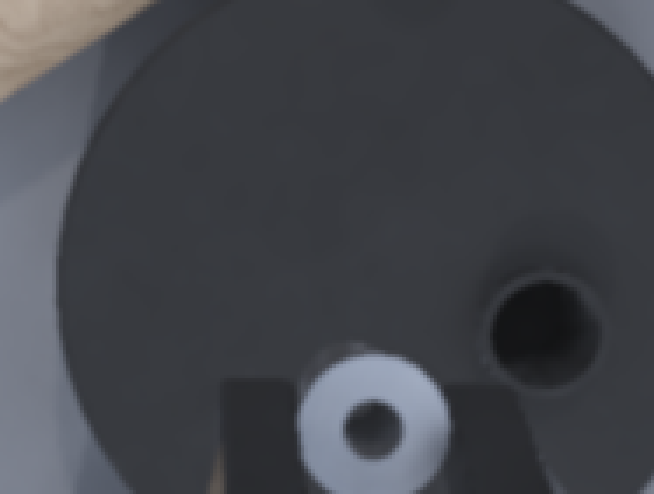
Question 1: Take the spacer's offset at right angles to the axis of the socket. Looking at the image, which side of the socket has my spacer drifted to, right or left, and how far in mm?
Left, 30 mm
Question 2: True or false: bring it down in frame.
False
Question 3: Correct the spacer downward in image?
No
